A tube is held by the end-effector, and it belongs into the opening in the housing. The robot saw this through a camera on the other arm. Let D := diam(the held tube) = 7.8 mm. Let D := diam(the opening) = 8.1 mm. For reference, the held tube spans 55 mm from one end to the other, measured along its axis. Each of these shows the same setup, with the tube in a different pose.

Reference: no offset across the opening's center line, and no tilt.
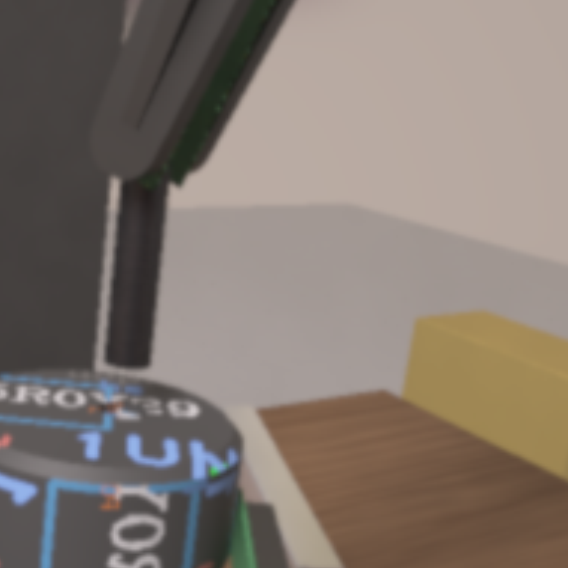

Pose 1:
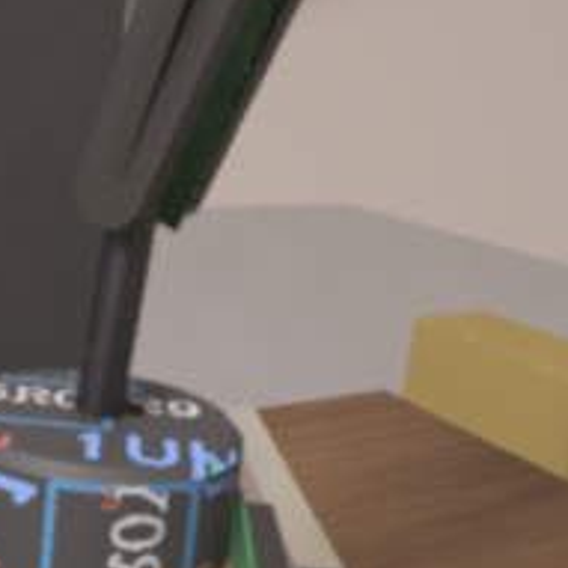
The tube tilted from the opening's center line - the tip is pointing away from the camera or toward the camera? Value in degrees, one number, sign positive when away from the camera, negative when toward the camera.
-8
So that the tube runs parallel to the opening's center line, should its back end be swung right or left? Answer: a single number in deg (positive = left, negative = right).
5
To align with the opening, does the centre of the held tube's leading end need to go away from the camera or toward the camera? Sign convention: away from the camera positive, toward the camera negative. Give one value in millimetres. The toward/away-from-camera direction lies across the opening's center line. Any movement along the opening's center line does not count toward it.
5.1
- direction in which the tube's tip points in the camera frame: [-0.17, 0.98, 0.06]
